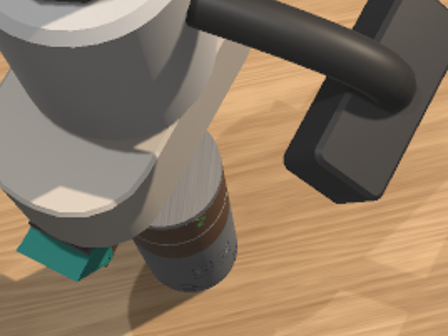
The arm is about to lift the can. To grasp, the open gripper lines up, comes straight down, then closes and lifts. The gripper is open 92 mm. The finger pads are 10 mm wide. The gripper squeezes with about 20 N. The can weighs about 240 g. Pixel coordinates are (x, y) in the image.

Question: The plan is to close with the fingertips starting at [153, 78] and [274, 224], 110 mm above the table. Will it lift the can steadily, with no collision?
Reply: No.
